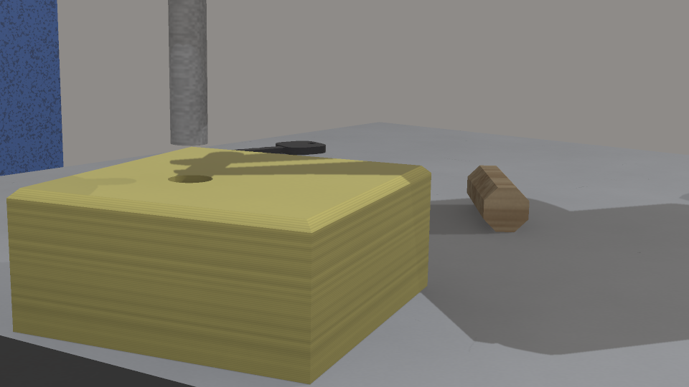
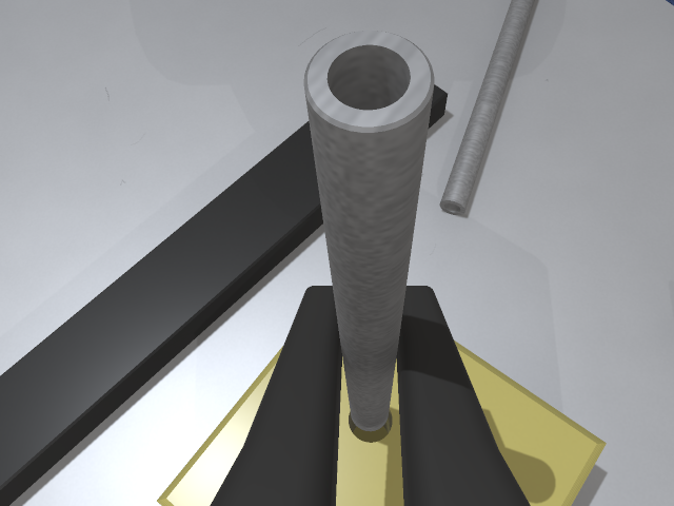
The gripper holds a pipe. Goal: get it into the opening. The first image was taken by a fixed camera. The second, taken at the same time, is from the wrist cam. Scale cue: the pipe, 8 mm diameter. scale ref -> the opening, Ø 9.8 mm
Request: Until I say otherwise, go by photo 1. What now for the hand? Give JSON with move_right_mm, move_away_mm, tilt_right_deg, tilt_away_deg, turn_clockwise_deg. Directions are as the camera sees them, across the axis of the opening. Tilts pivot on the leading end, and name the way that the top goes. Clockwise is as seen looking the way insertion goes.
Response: {"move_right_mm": 0.1, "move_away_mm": 0.2, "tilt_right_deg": 0, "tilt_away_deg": 0, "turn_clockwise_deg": 0}
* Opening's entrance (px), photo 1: [190, 178]
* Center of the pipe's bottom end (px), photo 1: [189, 143]
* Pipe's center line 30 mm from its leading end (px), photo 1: [187, 2]
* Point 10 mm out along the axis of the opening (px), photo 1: [189, 133]
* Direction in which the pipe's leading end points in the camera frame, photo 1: [-0.02, 0.98, 0.19]
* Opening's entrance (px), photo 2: [370, 419]
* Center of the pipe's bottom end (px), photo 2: [369, 411]
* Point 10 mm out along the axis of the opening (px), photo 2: [370, 410]
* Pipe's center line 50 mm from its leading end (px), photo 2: [369, 339]
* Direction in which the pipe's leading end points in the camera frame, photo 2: [0.05, 0.43, 0.90]
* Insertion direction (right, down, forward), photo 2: [0.05, 0.43, 0.90]
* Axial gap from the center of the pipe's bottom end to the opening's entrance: 7.9 mm
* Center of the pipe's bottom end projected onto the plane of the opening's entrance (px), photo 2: [369, 419]
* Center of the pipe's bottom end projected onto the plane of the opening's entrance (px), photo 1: [189, 179]
